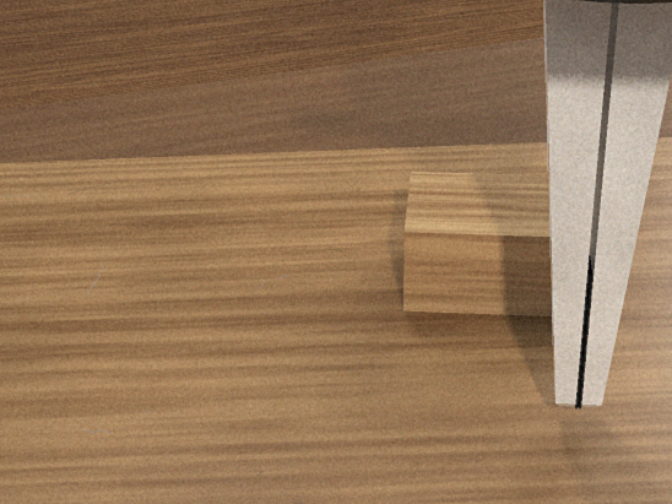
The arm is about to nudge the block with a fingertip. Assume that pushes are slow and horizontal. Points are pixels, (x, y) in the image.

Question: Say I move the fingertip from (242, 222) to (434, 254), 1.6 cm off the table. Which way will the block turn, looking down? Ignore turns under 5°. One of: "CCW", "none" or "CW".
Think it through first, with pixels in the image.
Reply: In the image, it goes mostly right.
The center of mass is at (493, 242). Projected to the push's height, it's at (494, 231).
The push's line passes below the center of mass.
Pushing right, below the center of mass, turns it counterclockwise.
Answer: CCW
